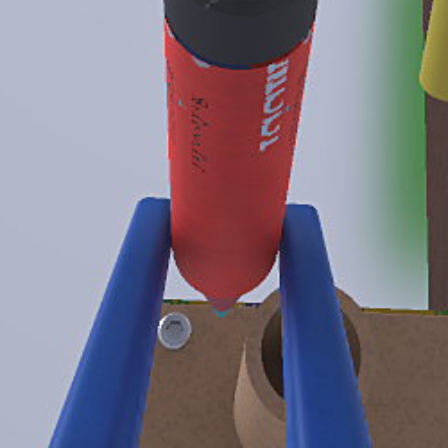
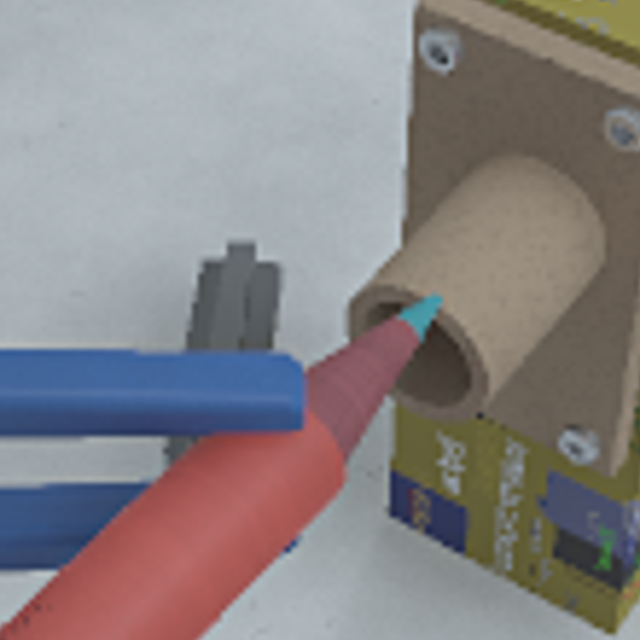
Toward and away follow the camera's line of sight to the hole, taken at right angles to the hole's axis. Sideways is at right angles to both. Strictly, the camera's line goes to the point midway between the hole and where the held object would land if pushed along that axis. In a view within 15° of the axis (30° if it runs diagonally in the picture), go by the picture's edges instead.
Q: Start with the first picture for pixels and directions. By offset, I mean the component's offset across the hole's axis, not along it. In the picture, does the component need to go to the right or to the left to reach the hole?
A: It needs to go to the right.

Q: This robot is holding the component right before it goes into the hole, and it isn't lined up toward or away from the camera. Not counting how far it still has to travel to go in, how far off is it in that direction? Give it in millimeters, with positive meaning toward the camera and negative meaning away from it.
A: -0.7 mm

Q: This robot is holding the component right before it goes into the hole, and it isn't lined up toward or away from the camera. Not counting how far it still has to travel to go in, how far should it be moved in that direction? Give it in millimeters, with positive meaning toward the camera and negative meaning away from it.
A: +0.7 mm

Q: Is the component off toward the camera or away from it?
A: away

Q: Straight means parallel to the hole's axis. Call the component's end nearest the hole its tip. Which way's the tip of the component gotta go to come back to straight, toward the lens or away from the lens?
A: Toward

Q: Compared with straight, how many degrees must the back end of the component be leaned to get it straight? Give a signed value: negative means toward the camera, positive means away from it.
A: +2°
